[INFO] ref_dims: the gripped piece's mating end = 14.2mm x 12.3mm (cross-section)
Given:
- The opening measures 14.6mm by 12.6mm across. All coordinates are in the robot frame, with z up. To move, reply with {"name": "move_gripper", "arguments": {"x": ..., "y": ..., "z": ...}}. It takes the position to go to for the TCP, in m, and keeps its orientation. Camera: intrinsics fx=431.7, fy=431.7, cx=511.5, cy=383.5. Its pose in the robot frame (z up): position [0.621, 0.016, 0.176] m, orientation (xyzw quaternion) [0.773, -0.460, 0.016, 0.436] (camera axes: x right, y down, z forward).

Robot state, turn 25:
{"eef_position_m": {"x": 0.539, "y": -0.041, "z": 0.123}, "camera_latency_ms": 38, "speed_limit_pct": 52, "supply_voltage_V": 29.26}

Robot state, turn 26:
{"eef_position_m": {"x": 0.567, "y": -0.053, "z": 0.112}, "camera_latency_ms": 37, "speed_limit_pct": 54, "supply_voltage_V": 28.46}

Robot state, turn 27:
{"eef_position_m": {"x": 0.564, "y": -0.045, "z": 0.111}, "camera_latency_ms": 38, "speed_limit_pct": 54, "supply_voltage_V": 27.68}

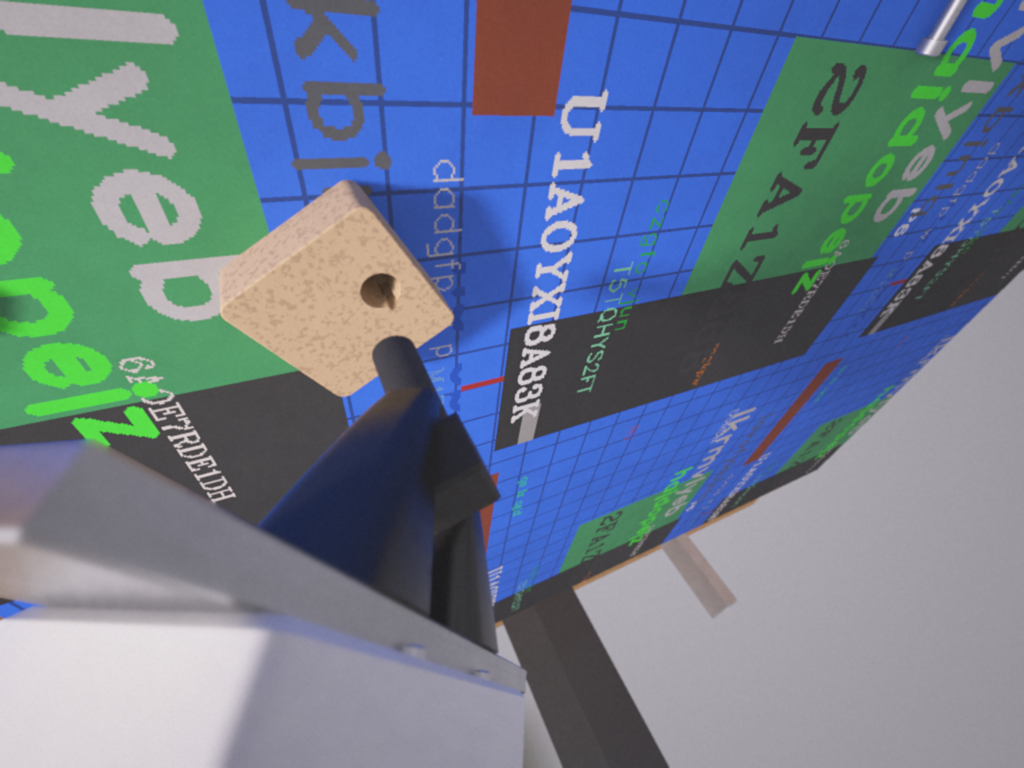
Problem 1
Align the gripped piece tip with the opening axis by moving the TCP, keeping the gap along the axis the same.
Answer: {"name": "move_gripper", "arguments": {"x": 0.569, "y": -0.045, "z": 0.111}}
